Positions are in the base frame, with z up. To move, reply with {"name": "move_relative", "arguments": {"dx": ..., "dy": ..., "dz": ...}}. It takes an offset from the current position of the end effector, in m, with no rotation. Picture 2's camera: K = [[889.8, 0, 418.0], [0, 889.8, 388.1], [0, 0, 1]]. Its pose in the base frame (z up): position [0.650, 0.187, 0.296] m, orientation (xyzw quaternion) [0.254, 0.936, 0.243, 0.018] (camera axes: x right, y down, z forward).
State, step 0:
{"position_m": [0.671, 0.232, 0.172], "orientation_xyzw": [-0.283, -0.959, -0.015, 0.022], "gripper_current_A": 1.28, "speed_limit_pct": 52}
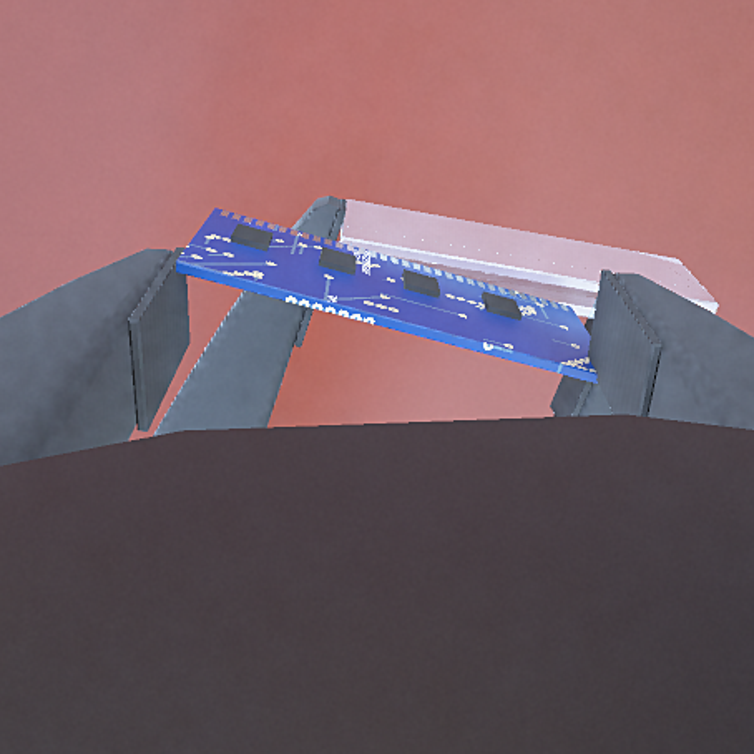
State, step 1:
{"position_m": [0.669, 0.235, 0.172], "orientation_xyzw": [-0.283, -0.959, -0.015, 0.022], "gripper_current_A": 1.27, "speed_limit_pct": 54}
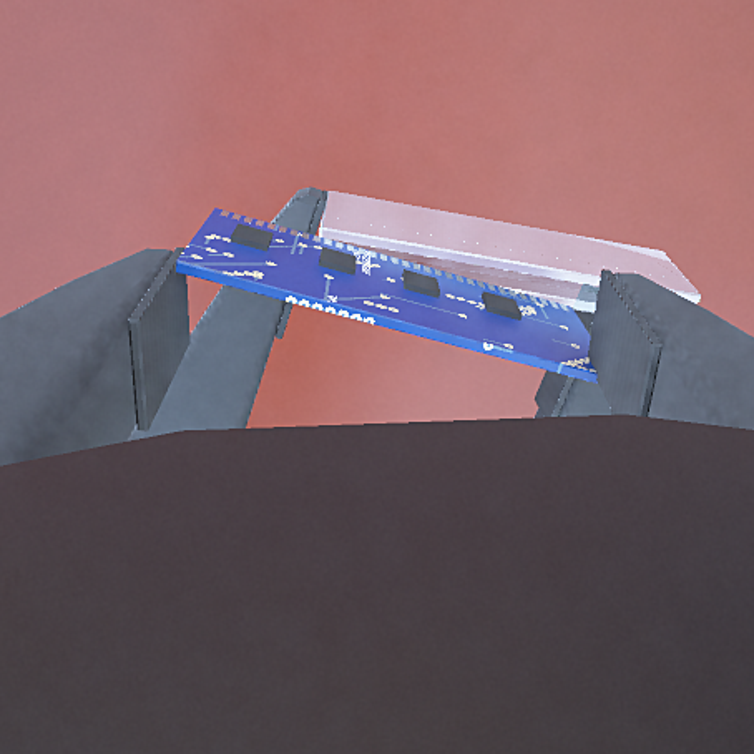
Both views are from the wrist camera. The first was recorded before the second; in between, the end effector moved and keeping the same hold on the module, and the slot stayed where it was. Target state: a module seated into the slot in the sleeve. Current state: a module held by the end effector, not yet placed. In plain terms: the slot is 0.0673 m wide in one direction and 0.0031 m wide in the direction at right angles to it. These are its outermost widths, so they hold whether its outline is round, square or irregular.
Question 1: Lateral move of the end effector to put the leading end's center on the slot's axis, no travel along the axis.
{"name": "move_relative", "arguments": {"dx": -0.016, "dy": 0.014, "dz": 0.001}}

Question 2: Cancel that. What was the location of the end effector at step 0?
[0.671, 0.232, 0.172]

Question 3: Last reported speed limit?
54%
